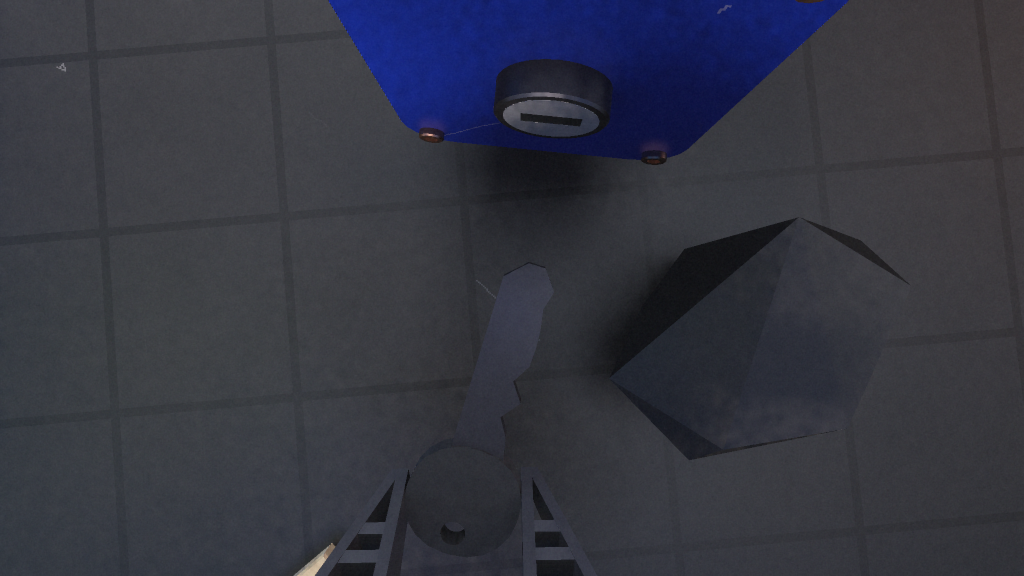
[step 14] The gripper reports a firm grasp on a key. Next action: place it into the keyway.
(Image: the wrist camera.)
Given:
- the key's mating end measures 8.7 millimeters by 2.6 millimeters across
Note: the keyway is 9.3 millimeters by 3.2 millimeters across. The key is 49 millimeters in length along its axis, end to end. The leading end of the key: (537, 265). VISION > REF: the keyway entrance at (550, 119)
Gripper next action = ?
Tilt the key's tail end 12 degrees right and 10 degrees toward the camera, pivoting on its tip. Then guide it straight in.
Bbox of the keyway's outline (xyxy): [520, 112, 582, 126]
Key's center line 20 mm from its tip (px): (498, 386)
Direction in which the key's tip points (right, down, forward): [0.30, -0.95, -0.14]
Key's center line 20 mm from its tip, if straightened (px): (524, 397)
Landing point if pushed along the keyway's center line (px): (551, 119)
